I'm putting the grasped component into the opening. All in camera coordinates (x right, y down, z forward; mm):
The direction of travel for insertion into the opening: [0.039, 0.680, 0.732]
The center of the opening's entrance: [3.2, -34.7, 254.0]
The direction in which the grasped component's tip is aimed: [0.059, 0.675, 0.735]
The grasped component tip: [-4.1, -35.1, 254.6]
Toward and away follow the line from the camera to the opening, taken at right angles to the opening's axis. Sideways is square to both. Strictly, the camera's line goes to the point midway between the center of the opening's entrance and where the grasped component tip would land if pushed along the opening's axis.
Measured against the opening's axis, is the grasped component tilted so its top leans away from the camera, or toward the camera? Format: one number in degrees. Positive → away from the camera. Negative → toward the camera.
0
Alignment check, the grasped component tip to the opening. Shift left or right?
right
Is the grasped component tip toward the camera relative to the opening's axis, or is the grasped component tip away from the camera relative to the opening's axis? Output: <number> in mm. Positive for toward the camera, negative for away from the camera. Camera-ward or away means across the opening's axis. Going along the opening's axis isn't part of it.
-0.9
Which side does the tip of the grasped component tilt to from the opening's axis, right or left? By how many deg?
right, 1 degree
